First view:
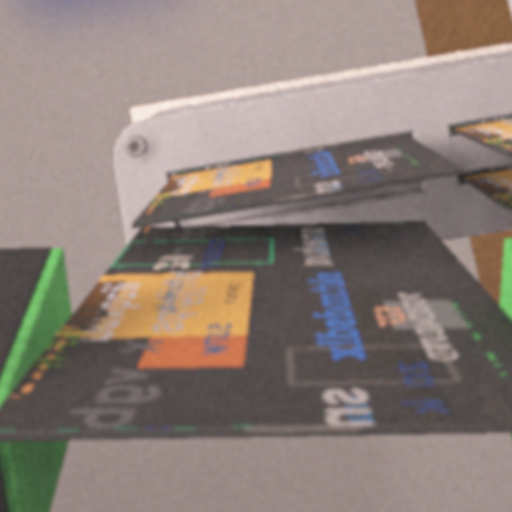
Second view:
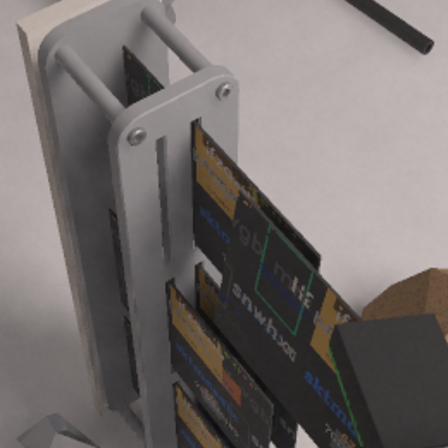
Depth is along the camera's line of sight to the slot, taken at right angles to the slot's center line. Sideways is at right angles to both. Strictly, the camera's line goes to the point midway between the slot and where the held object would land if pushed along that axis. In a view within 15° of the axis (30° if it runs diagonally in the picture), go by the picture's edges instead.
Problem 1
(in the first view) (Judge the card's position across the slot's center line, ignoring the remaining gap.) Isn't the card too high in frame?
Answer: Yes
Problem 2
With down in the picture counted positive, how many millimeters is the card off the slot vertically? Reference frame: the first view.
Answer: -1.1 mm
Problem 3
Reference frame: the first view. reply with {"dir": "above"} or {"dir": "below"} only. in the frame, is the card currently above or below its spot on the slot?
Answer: {"dir": "above"}
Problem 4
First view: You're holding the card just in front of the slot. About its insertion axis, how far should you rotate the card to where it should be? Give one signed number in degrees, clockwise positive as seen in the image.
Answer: -8°
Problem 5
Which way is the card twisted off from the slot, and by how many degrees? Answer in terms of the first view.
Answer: Clockwise, 8°
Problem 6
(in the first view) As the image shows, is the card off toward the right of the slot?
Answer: No
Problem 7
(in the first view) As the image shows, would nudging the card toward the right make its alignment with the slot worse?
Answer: No
